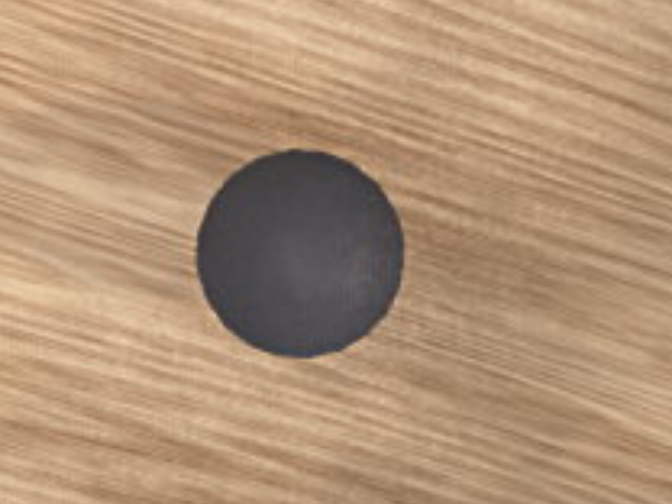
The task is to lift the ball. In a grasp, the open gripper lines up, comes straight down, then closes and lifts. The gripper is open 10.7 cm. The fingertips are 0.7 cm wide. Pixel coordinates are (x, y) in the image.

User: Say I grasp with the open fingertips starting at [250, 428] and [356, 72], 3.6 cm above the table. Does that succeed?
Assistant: Yes
